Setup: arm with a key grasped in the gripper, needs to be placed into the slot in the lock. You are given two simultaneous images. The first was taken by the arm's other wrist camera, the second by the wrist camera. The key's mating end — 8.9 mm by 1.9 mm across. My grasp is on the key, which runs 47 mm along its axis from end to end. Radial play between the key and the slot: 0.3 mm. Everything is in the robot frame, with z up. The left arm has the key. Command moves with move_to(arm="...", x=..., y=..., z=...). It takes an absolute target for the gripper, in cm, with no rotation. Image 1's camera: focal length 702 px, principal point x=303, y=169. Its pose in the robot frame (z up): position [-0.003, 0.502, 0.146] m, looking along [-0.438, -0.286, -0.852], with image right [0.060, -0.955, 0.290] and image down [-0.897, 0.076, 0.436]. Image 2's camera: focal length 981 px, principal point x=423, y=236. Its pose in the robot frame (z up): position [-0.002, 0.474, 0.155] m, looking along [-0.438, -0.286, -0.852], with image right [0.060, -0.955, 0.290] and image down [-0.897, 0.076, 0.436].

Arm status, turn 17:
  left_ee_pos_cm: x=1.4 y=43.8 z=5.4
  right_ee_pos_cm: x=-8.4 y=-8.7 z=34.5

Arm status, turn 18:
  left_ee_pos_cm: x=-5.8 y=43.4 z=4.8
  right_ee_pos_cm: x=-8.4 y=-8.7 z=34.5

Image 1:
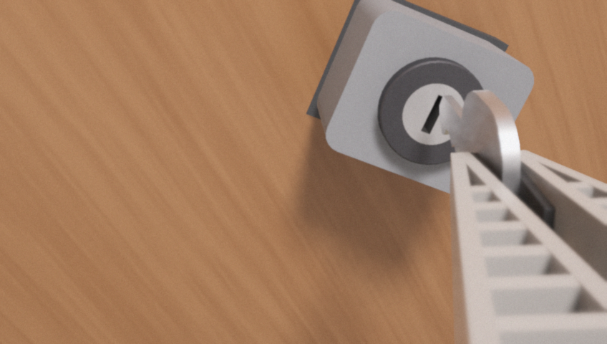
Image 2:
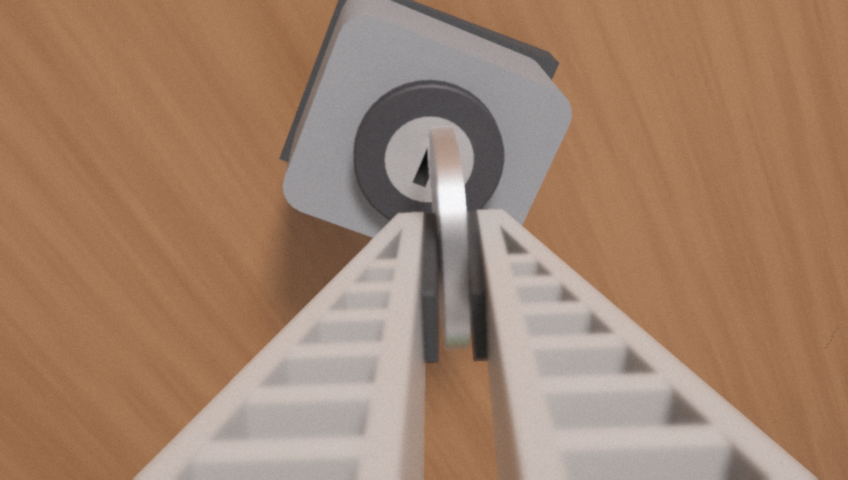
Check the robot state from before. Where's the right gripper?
x=-8.4 y=-8.7 z=34.5
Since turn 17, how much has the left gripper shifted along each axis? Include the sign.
x=-7.2 y=-0.4 z=-0.6
